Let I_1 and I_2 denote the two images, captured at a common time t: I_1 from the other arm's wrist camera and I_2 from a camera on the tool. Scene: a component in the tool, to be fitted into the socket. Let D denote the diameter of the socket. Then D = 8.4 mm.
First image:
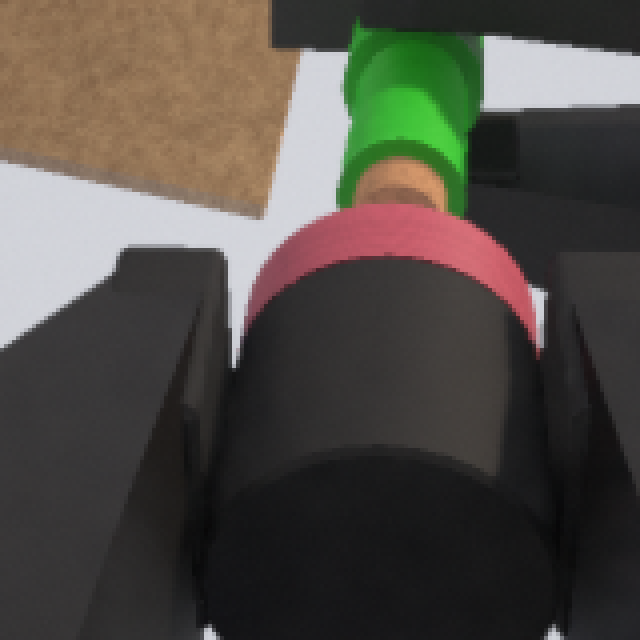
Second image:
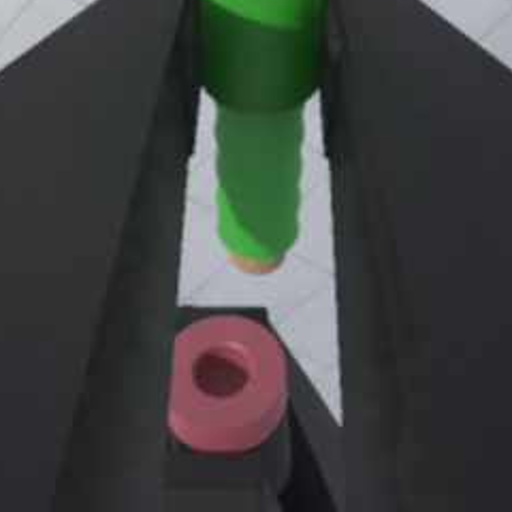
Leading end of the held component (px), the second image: [257, 252]
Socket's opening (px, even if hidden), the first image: [390, 330]
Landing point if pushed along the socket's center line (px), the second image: [266, 369]
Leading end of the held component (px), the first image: [397, 226]
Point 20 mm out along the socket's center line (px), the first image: [396, 181]

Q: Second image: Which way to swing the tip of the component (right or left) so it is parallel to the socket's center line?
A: Right

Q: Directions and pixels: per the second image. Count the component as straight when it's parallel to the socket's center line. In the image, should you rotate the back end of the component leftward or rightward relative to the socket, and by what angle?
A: Leftward, 3°

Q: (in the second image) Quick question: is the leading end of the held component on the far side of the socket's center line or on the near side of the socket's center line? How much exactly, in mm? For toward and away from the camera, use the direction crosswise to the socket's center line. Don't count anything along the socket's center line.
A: 0.9 mm to the near side

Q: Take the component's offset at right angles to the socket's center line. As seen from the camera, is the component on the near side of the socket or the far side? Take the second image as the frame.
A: near

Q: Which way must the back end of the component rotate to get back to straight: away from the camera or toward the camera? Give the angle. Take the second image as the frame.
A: Away from the camera, 2°

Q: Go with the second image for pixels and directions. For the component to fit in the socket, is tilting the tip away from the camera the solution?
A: No
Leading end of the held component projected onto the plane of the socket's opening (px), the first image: [390, 412]
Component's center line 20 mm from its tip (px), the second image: [259, 138]
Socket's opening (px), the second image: [222, 368]
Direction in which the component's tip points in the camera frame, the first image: [-0.06, 0.49, -0.87]
